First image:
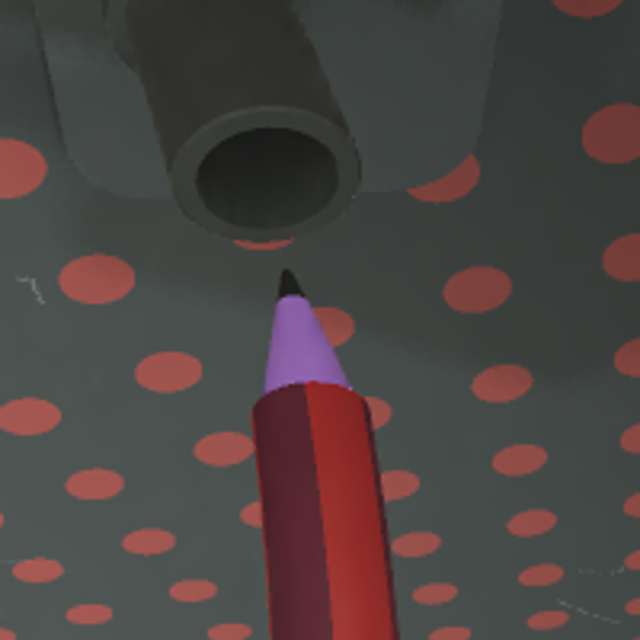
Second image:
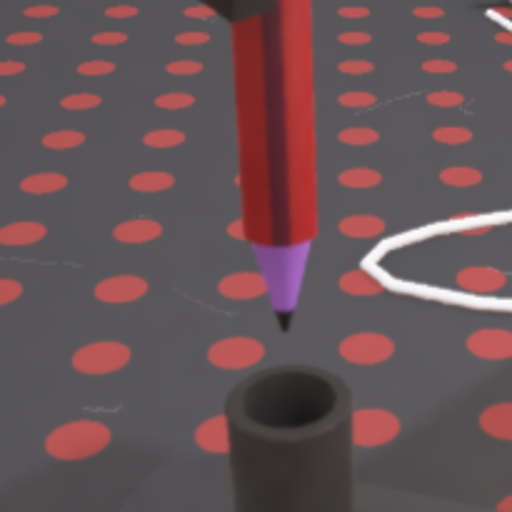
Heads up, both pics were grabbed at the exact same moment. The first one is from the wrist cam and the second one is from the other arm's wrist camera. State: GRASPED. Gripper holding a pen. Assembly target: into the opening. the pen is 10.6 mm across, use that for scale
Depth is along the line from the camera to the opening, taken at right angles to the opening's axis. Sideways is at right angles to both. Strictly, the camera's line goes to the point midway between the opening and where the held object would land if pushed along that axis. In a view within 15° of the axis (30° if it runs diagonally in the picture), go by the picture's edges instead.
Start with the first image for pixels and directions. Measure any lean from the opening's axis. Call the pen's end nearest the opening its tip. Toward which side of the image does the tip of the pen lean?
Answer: Right
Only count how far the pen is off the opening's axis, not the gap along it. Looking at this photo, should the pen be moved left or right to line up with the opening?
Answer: It should be moved right.
